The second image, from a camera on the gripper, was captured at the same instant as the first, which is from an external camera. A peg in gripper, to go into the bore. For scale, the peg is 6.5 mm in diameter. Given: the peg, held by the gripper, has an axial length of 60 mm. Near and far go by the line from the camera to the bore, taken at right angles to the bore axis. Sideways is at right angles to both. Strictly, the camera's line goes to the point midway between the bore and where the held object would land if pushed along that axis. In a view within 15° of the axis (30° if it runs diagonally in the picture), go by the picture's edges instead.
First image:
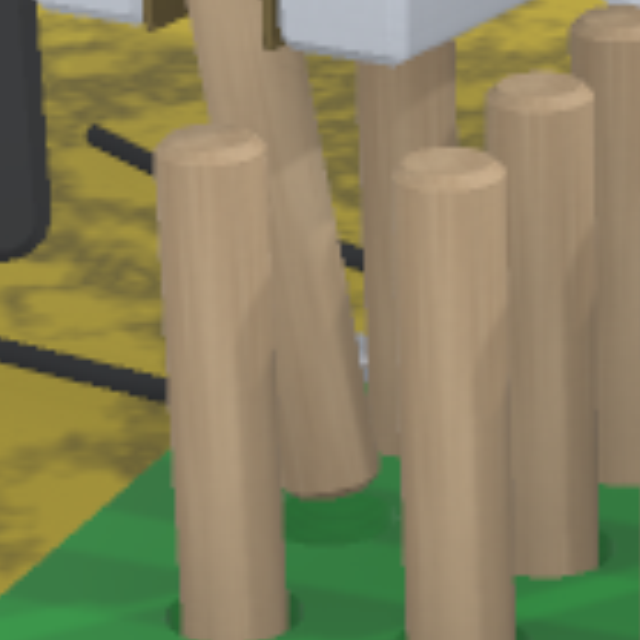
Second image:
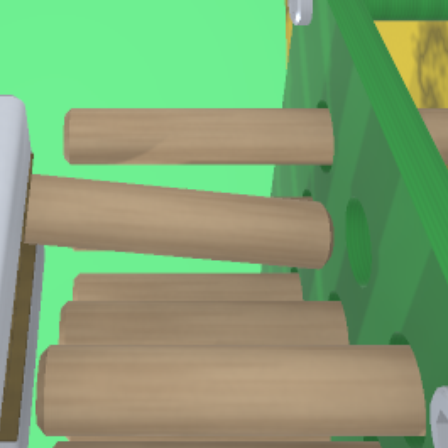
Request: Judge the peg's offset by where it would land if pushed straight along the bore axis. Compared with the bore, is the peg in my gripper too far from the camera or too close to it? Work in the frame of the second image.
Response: It's too far from the camera.
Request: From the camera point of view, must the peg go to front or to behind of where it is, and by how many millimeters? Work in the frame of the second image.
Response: To front, 1.5 mm
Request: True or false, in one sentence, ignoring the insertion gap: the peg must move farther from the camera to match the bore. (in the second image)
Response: False, it must not move farther from the camera.
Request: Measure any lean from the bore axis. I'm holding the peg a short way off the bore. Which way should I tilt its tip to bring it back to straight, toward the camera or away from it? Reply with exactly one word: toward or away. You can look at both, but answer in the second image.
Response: toward
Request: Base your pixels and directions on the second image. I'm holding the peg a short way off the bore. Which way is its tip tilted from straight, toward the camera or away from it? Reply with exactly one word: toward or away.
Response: away
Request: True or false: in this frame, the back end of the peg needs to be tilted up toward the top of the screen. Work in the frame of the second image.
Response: False
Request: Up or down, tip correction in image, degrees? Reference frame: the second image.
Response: Up 5°
